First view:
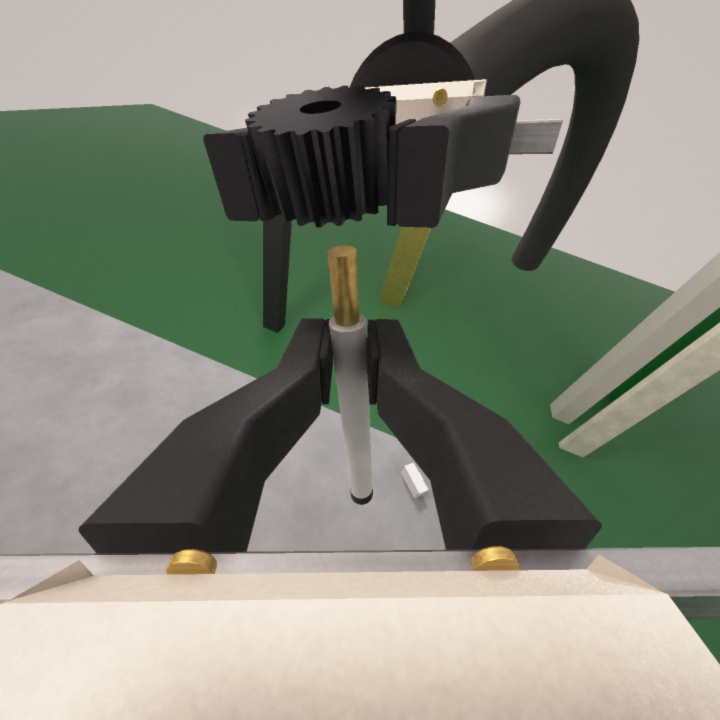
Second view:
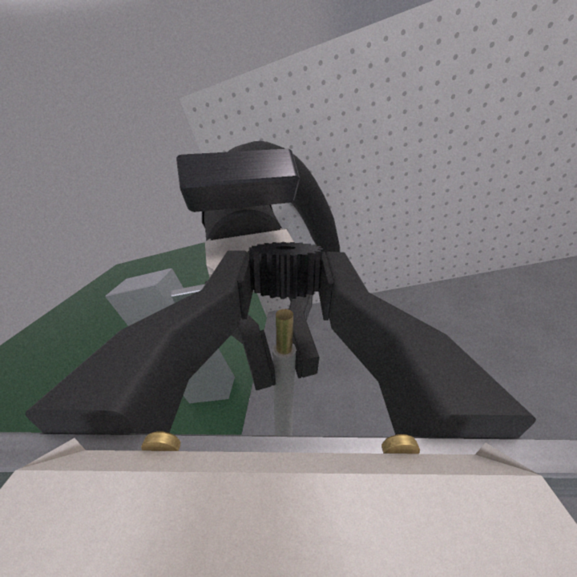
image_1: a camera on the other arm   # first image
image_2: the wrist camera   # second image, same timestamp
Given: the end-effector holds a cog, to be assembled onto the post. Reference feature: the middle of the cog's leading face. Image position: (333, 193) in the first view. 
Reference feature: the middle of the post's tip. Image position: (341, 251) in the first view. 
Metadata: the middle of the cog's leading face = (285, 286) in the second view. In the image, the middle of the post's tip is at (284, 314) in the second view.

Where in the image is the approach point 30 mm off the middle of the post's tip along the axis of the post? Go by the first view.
(328, 96)

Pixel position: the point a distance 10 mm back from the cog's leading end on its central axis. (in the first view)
(325, 141)

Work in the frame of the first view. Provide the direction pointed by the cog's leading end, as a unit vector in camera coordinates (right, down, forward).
[0.09, 0.60, 0.80]

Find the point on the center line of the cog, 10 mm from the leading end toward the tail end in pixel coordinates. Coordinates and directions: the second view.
(285, 261)

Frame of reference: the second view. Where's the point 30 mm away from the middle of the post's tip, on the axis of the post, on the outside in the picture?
(285, 249)

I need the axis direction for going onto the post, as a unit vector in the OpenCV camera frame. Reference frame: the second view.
[-0.02, 0.84, 0.55]

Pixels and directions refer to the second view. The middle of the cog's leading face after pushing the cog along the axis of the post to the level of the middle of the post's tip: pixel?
(285, 312)

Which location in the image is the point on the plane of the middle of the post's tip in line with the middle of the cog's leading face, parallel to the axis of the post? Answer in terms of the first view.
(338, 252)

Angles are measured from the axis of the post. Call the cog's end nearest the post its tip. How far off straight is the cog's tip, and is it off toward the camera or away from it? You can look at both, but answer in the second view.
13°, toward the camera

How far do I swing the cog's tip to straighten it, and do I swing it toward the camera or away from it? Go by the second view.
13°, away from the camera

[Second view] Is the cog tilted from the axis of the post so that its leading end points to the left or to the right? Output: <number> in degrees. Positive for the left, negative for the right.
-1

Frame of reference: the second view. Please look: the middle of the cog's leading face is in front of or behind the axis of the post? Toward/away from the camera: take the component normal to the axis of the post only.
behind

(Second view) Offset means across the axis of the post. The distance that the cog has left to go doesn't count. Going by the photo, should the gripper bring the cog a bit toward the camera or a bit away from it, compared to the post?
A bit toward the camera, 1.4 mm.
